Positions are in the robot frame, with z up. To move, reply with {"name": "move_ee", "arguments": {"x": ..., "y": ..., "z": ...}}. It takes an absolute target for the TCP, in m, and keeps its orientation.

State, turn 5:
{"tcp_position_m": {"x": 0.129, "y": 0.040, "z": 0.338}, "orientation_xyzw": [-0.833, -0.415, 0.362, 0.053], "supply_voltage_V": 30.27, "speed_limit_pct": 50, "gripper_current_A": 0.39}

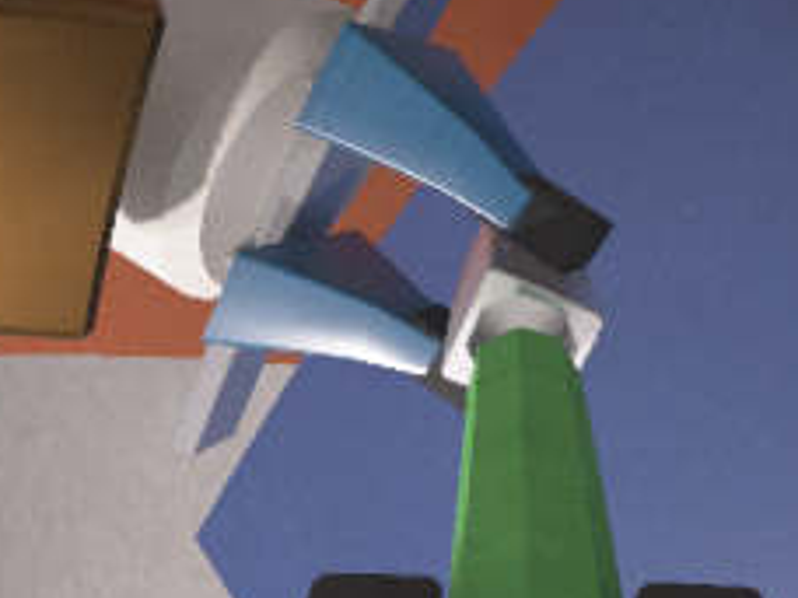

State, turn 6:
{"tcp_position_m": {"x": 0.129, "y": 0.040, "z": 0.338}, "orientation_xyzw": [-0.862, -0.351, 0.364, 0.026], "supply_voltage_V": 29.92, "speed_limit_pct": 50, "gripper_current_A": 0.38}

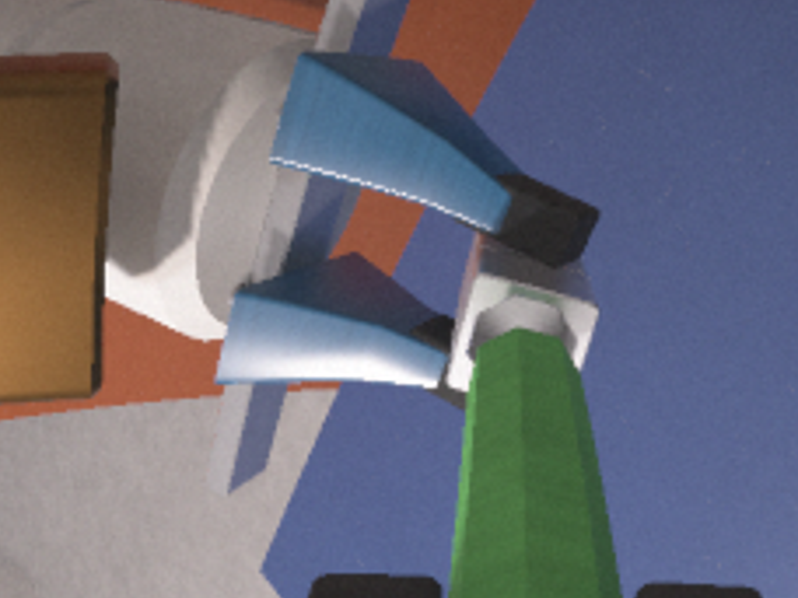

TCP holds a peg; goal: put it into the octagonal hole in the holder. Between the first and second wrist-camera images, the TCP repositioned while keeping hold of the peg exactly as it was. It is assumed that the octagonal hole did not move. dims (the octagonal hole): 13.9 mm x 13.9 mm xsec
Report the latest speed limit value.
50%
